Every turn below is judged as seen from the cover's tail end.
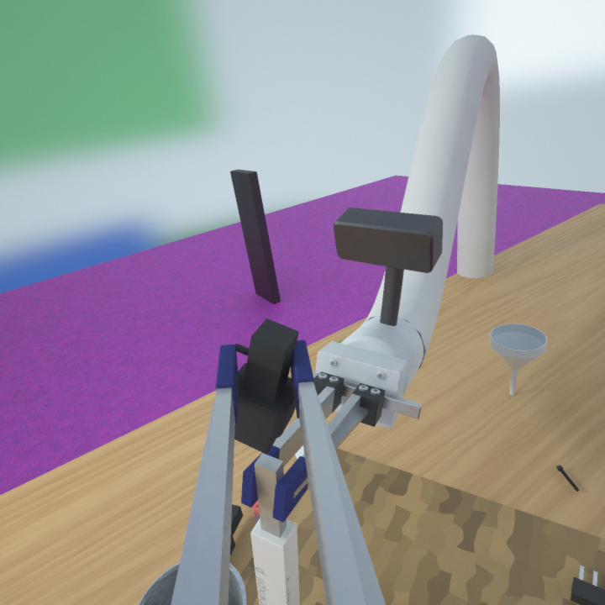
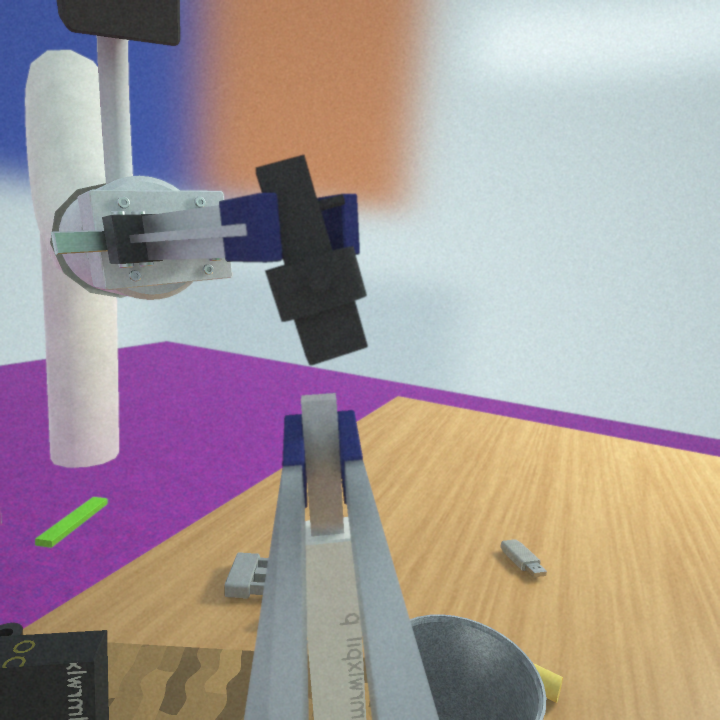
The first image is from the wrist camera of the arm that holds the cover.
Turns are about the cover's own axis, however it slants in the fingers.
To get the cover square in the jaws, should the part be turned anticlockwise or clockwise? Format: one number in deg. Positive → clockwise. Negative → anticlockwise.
-27.7
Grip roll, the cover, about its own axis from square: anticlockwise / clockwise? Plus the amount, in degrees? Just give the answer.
Clockwise, 27.7°
